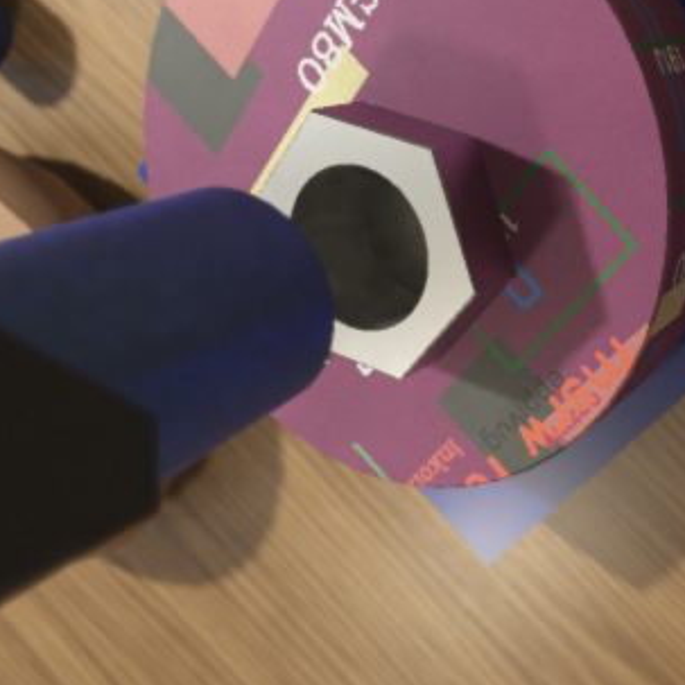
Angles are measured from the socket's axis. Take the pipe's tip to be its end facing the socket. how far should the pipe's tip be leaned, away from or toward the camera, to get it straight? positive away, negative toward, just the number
-8°
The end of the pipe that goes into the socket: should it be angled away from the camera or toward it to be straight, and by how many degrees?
Toward the camera, 8°
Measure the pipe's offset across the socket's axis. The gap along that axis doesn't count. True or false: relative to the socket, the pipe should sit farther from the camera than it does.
True
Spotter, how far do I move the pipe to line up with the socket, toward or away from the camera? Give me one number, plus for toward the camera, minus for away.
-17.2 mm
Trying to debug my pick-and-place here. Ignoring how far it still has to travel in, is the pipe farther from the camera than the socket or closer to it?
Closer
